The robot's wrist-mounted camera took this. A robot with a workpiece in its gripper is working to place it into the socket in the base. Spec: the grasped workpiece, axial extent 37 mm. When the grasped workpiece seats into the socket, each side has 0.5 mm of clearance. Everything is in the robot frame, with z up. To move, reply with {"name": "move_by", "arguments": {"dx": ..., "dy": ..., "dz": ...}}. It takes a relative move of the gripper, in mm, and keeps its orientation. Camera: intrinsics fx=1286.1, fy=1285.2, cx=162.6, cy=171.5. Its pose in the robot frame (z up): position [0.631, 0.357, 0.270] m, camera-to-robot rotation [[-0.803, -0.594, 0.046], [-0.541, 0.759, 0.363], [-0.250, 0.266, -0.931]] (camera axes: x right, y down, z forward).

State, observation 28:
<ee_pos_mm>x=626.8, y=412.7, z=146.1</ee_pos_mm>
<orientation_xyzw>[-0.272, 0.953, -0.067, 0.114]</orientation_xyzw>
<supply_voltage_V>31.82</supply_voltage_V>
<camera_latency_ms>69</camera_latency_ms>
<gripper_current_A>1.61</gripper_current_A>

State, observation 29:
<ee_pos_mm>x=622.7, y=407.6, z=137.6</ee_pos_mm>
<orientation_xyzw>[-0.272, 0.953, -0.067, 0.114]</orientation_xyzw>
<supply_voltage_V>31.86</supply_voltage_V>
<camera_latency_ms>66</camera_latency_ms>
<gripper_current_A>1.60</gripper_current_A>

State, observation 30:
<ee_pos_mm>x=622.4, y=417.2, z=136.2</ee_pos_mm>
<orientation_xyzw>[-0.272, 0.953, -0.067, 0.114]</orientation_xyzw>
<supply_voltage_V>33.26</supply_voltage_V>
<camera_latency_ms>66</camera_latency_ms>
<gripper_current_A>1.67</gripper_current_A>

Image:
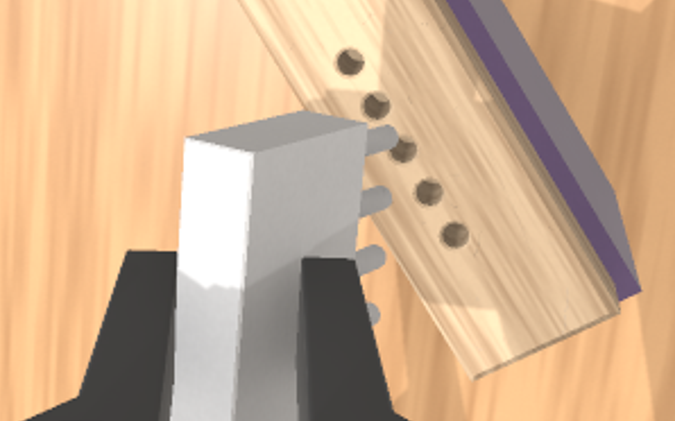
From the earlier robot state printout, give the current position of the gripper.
x=622.4, y=417.2, z=136.2
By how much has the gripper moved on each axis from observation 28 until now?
x=-4.4, y=4.5, z=-9.9
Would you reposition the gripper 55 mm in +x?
{"name": "move_by", "arguments": {"dx": 55.0, "dy": 0.0, "dz": 0.0}}
